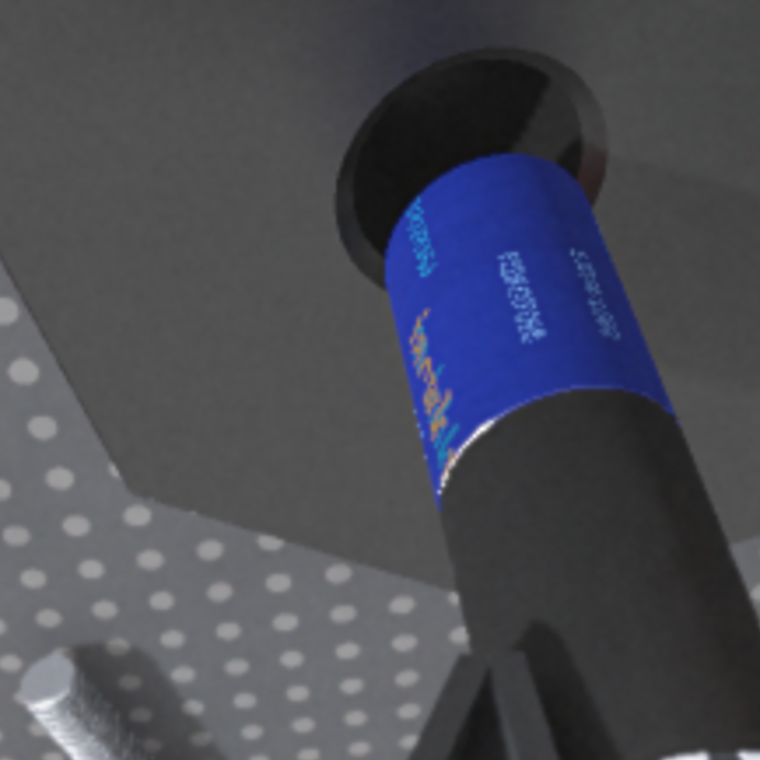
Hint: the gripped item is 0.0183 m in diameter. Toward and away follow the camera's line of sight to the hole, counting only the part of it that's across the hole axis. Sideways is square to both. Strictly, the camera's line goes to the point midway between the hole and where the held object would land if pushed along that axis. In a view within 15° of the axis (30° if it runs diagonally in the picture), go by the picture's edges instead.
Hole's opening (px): [468, 186]
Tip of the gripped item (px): [486, 252]
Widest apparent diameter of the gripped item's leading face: 221 px
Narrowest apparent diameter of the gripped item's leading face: 170 px
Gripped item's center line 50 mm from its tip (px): [616, 666]
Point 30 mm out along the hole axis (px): [526, 405]
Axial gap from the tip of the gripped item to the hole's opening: 4 mm
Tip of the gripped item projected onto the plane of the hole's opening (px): [480, 227]
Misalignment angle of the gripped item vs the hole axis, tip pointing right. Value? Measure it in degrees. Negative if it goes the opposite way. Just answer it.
-1
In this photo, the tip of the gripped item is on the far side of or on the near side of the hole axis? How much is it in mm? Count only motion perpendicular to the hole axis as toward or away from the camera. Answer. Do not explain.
Far side, 4 mm
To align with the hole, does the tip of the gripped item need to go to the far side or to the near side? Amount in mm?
Near side, 4 mm
